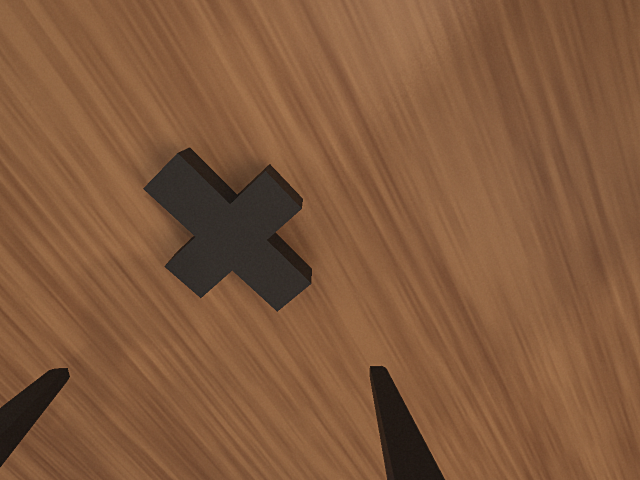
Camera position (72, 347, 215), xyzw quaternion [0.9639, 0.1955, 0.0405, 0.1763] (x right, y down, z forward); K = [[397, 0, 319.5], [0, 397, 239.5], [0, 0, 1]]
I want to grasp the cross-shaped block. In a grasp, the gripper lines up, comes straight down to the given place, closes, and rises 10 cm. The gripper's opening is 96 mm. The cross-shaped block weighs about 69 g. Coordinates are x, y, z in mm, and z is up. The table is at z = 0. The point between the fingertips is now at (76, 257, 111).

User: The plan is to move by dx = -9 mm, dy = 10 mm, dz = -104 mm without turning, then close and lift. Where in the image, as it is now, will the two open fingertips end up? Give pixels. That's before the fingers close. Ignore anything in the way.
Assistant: (165, 228) and (340, 227)

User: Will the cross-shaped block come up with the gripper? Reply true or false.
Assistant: true

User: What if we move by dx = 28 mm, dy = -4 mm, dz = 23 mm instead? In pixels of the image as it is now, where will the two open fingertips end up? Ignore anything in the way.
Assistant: (118, 469) and (461, 466)
